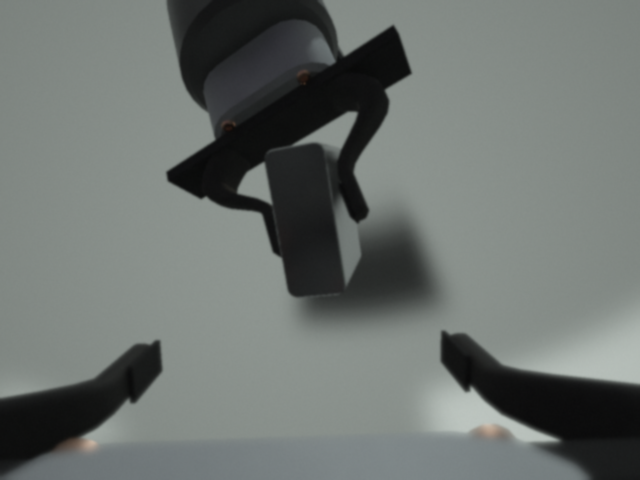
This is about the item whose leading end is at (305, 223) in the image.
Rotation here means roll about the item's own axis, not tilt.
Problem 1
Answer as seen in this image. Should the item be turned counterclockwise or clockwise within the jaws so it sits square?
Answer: counterclockwise
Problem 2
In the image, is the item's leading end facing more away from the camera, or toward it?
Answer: toward
